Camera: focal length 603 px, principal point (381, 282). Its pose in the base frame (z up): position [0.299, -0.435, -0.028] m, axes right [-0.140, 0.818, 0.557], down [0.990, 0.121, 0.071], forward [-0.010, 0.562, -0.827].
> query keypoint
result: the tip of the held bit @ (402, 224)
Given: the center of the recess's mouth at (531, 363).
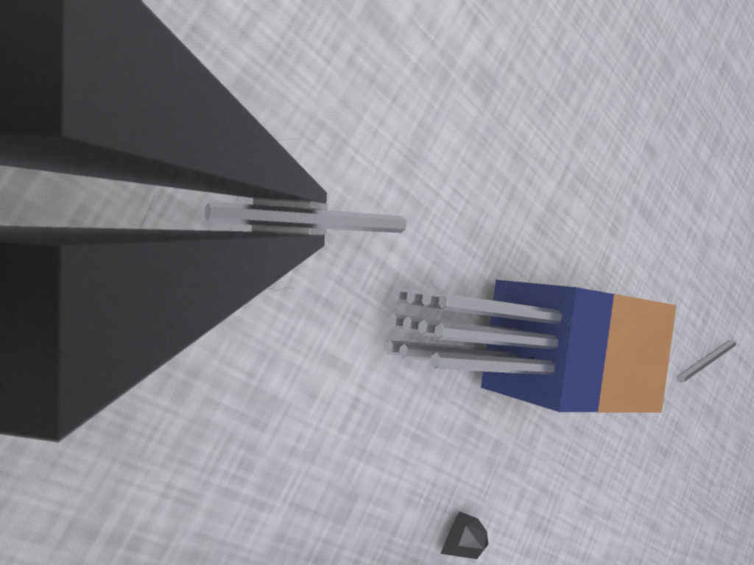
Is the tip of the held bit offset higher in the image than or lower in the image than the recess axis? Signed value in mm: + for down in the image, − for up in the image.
-42.8

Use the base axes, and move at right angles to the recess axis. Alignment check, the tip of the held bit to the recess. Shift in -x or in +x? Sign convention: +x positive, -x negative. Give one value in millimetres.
42.8

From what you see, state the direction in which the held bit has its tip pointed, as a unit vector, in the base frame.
[-0.12, 0.99, -0.05]

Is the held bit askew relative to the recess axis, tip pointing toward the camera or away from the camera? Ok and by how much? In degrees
3° away

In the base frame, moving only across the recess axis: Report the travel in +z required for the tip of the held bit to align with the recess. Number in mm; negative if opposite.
-6.6

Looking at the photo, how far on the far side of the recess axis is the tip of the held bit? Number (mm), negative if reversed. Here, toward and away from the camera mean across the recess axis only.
-6.7

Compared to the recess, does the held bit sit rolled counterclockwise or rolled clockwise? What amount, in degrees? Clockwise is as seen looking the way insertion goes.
2° clockwise

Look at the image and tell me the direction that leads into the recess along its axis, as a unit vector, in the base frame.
[0.00, 1.00, 0.00]

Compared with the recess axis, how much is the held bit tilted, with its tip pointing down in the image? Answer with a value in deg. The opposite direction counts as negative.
-7

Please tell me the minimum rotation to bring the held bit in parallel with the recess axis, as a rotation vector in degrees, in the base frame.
[3, 0, -7]
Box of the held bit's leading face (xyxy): [397, 216, 407, 232]
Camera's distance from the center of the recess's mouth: 25.2 cm
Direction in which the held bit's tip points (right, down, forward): [0.80, -0.01, 0.60]
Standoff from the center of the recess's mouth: 77.0 mm
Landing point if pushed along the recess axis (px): (558, 258)
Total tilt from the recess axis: 8°
